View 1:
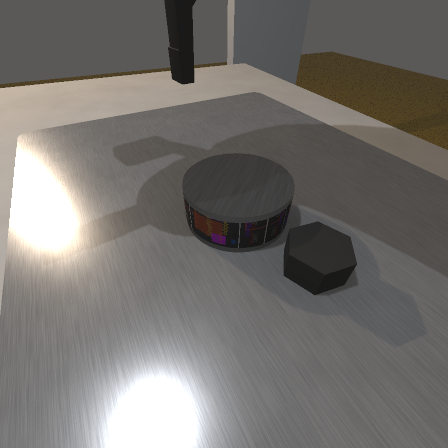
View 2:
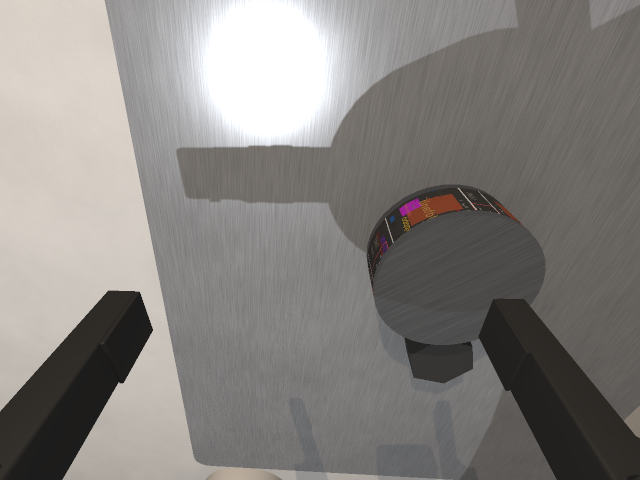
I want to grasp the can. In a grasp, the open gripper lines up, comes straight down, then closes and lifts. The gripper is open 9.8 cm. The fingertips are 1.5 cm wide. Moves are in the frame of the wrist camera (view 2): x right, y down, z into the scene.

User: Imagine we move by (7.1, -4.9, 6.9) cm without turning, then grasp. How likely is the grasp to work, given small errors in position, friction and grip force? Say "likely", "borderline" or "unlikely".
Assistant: unlikely

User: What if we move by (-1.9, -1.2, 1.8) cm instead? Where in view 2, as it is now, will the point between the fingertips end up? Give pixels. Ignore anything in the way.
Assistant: (261, 267)

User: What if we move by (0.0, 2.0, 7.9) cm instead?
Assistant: (318, 319)
